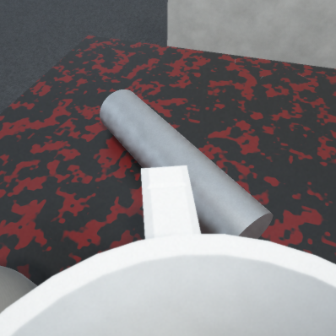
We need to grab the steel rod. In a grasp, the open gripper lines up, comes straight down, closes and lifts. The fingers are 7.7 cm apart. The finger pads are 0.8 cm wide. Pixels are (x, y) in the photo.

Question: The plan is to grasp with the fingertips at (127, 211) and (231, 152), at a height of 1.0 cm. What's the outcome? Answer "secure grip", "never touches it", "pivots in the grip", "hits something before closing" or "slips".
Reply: secure grip
